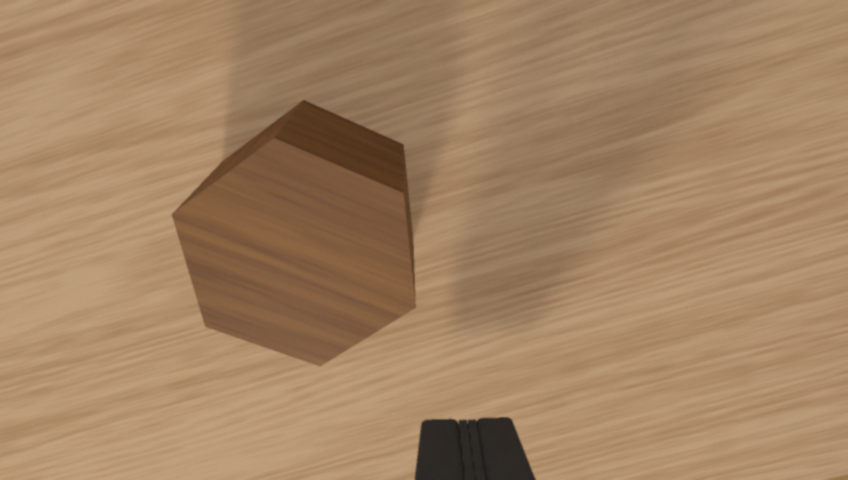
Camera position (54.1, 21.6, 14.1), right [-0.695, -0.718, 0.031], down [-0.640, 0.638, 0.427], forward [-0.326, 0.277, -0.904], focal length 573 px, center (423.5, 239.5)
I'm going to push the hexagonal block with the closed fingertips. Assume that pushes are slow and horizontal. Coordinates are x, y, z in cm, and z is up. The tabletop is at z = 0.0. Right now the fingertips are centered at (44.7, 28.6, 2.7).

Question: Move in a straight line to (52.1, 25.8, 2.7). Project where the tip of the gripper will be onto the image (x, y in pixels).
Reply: (328, 198)

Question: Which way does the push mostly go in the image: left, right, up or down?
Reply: up

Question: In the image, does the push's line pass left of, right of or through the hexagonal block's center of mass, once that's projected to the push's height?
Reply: Right of it

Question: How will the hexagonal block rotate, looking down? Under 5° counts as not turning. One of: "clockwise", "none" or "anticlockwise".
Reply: anticlockwise

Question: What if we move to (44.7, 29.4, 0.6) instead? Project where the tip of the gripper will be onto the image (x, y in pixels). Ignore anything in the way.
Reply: (438, 411)
